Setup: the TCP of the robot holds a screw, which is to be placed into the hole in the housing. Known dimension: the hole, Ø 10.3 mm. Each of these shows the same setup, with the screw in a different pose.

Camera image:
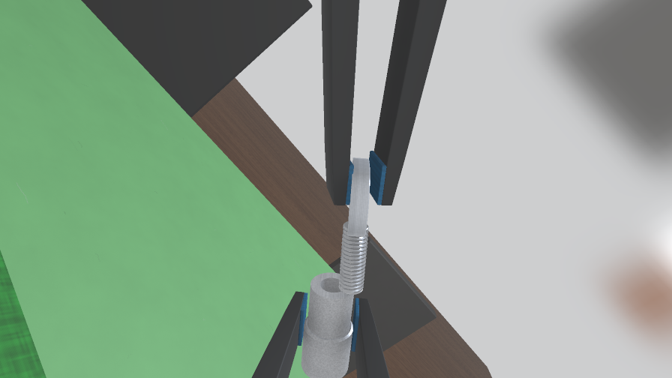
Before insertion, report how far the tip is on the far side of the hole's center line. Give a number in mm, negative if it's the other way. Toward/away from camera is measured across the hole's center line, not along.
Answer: -5.6
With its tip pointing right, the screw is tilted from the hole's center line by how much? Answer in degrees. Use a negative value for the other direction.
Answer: 2
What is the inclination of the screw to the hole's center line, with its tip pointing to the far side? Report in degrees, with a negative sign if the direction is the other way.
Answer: -3

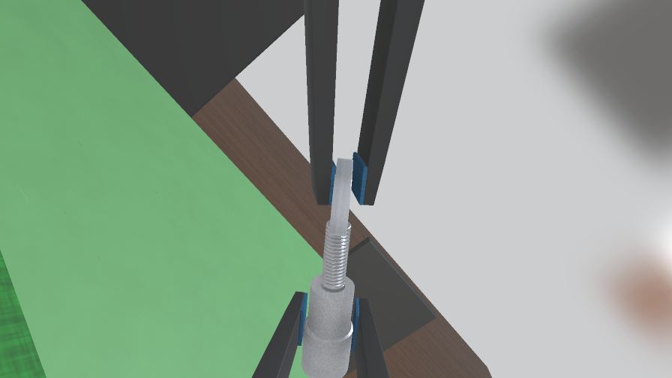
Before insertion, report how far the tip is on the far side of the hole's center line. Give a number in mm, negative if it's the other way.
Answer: 0.0
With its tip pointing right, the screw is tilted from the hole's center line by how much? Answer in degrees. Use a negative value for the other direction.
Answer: 0
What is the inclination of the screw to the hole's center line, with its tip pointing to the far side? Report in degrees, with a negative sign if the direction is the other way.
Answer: 0

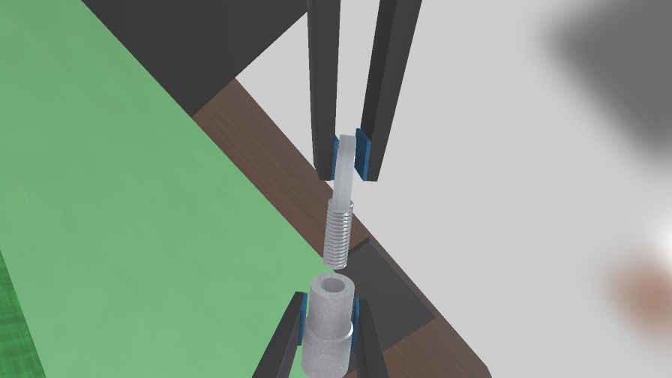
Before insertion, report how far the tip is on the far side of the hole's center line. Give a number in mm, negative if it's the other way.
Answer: 0.0
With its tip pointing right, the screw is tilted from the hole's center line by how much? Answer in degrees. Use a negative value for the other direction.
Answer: 0
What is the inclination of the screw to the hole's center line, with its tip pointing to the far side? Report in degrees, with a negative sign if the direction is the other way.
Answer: 0

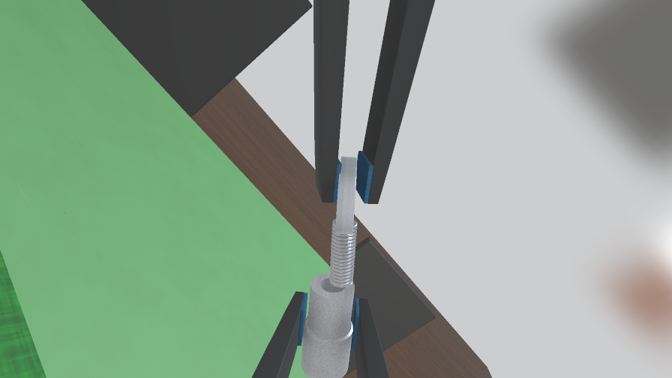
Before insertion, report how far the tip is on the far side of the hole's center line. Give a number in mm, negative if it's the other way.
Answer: 0.8
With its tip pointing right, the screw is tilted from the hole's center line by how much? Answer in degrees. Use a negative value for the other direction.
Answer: 2
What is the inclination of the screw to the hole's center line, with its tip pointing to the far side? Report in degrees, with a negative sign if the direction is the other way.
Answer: 0

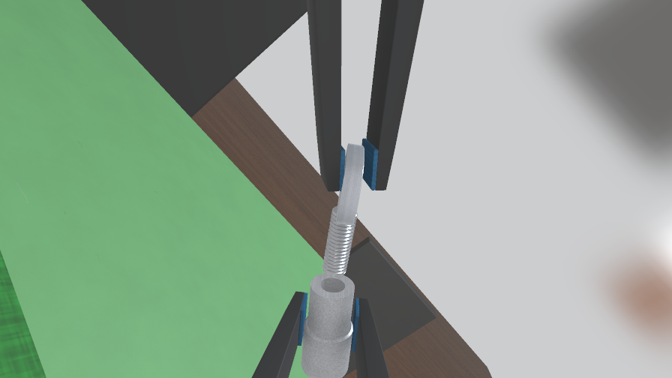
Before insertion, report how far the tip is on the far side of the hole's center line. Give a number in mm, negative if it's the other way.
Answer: -0.1
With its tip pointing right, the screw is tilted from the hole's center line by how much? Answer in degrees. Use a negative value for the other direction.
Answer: -4
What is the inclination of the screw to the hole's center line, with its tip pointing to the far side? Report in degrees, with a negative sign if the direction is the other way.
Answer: 3

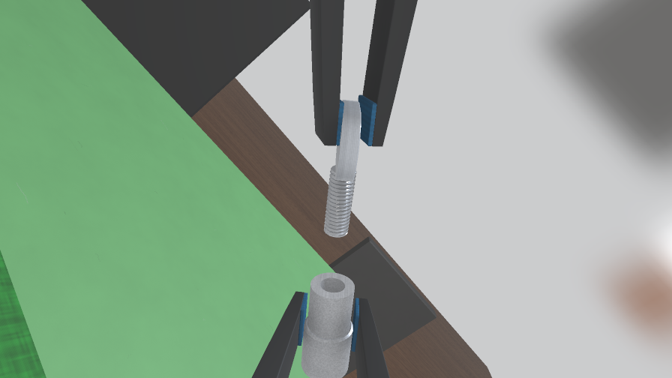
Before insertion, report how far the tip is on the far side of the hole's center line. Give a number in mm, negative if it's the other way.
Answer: 4.3
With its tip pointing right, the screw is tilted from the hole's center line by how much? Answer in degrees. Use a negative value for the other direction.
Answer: -1
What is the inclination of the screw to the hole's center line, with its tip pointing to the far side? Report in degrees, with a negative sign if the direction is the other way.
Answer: 5

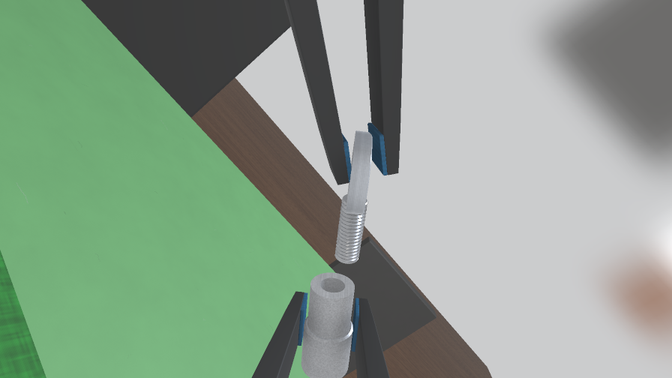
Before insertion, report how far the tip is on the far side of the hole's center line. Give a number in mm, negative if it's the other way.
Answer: 2.9
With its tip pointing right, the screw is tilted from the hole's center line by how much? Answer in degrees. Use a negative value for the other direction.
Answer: -1
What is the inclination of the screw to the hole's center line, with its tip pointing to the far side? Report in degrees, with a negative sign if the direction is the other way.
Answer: 7

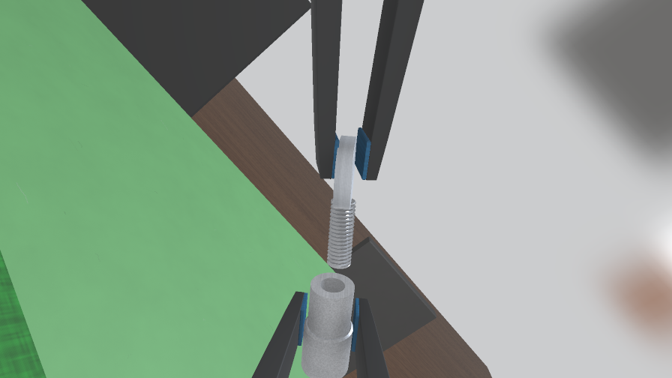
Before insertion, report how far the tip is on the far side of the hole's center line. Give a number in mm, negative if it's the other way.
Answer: 1.6
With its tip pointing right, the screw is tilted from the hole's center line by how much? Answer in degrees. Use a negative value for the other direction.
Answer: 1
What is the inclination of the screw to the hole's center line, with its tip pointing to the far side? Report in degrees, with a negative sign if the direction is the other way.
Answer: -5
